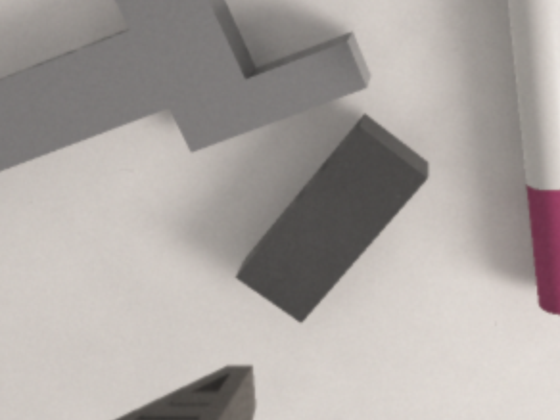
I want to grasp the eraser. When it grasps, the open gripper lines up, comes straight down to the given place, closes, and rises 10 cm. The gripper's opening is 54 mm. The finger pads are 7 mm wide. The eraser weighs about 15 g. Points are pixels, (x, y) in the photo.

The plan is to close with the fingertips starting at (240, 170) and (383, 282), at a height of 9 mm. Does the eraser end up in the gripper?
Yes.
